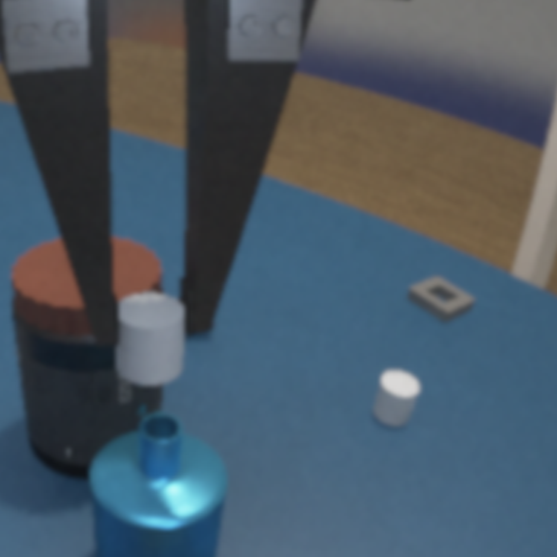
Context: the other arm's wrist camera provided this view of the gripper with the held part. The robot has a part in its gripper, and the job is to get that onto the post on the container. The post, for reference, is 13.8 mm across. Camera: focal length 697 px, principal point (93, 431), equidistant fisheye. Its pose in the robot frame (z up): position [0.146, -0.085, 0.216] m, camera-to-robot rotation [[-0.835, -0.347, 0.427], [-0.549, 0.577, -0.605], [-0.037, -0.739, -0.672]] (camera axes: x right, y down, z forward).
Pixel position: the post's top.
(161, 426)

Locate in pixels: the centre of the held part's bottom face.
(149, 366)

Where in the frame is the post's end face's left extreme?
(138, 426)

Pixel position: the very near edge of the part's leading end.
(148, 385)

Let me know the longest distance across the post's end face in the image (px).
44 px

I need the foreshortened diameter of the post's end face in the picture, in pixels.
29 px

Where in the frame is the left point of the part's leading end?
(116, 365)

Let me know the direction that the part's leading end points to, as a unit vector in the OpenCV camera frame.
[0.04, 0.76, 0.64]

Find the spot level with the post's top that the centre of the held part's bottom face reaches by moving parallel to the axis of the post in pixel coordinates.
(148, 425)

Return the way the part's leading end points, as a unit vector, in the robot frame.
[-0.03, 0.03, -1.00]

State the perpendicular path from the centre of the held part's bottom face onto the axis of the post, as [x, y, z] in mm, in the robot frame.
[-3.7, -1.4, 0.0]

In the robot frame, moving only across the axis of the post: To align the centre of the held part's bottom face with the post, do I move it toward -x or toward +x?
-x

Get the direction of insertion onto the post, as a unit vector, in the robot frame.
[0.00, 0.00, -1.00]
